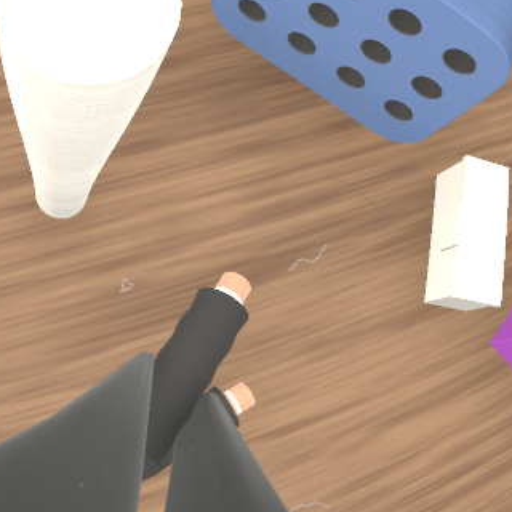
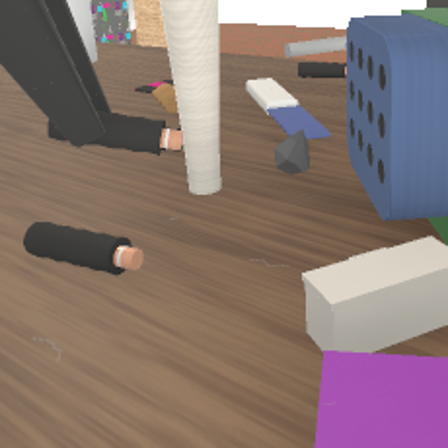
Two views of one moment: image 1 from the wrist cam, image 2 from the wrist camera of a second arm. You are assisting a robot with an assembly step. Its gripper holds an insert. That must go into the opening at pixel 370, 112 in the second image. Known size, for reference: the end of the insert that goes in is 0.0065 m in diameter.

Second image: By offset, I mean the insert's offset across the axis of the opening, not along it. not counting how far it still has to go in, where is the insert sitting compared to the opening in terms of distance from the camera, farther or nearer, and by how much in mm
farther, 2.0 mm
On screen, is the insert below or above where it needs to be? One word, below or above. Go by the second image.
below
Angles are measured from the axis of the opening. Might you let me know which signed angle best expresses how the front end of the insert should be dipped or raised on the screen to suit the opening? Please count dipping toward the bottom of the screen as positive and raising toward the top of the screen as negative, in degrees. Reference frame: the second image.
-12°
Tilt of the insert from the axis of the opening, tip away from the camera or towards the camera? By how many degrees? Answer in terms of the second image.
Away, 2°
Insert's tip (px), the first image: (237, 281)
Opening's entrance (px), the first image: (375, 51)
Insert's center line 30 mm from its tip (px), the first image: (164, 400)
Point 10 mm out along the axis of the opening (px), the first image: (359, 82)
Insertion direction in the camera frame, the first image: [0.51, -0.76, 0.39]
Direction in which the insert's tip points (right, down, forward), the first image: [0.48, -0.66, 0.58]
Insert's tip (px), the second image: (181, 140)
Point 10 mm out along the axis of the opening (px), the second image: (340, 113)
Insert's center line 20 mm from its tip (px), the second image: (120, 131)
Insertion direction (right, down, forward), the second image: [1.00, -0.06, 0.06]
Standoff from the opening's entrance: 63.2 mm
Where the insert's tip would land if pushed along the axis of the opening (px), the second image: (369, 128)
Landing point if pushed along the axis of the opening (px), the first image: (364, 61)
